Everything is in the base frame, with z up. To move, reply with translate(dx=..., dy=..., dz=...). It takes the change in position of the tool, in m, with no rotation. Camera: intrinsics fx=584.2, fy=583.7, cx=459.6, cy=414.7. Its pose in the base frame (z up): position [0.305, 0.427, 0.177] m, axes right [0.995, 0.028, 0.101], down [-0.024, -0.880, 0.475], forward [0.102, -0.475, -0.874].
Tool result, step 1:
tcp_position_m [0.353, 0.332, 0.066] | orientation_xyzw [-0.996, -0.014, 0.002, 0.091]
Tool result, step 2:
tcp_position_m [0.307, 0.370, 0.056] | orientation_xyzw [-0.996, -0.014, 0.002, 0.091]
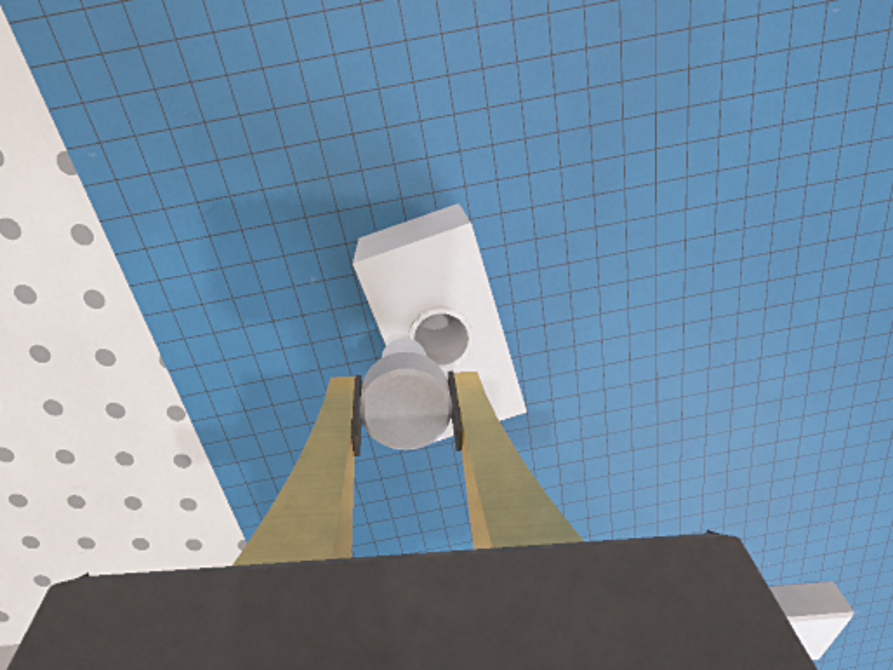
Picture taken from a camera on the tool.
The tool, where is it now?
[0.307, 0.370, 0.056]

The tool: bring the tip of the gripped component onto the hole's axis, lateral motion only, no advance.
translate(dx=0.010, dy=0.002, dz=0.000)

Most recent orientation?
[-0.996, -0.014, 0.002, 0.091]

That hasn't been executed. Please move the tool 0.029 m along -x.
translate(dx=-0.029, dy=0.000, dz=0.000)
